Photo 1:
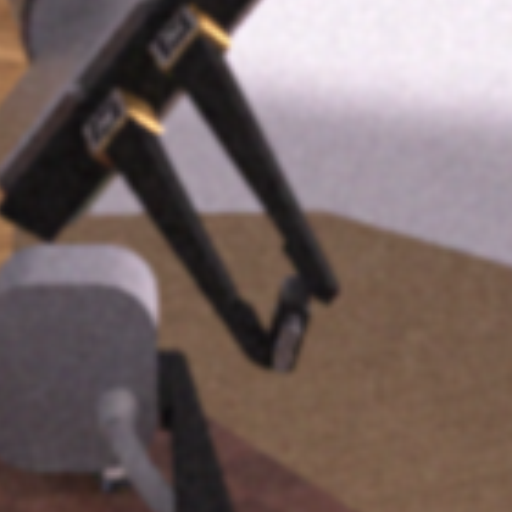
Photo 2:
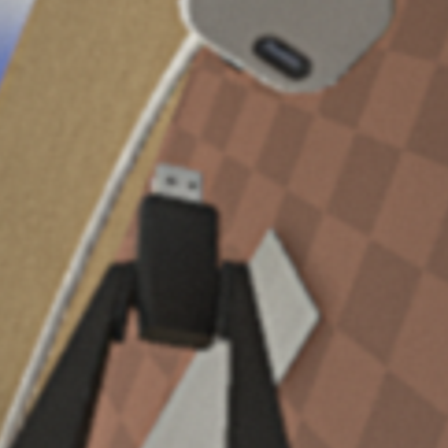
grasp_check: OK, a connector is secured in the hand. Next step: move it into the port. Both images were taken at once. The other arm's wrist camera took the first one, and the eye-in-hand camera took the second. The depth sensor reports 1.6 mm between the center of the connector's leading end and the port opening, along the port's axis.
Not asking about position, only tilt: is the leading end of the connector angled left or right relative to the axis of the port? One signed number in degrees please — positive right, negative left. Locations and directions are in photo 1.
-8.5

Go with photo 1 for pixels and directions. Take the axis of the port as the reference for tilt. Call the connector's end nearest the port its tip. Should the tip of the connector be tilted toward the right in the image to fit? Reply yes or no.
yes

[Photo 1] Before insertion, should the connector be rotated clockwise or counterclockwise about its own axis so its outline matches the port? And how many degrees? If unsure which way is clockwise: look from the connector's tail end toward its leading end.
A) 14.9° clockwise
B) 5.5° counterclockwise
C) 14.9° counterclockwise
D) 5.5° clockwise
A

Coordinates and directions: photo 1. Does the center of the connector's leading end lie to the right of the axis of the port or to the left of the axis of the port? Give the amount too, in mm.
Right, 27 mm

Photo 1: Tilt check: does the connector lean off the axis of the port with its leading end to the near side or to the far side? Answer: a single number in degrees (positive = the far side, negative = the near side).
-10.8

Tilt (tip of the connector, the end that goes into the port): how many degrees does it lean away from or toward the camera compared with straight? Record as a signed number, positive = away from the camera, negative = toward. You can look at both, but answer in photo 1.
-10.8°

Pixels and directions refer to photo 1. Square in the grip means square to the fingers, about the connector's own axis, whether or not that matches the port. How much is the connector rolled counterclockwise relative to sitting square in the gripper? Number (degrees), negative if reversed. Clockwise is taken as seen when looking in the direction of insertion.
-23.8
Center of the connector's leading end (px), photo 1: [286, 349]
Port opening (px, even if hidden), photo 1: [121, 356]
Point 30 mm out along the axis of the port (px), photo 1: [125, 281]
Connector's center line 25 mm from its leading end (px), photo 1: [289, 309]
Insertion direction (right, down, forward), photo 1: [0.00, 0.23, -0.97]
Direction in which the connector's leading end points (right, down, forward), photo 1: [-0.17, 0.06, -0.98]
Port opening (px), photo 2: [282, 57]
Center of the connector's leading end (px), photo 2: [179, 171]
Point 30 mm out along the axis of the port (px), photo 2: [293, 185]
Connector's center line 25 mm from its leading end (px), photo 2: [177, 309]
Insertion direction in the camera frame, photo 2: [-0.01, -0.52, 0.85]
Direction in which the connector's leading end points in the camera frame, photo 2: [-0.04, -0.71, 0.71]
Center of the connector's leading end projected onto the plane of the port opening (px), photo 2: [179, 164]
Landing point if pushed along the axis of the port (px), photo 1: [287, 354]
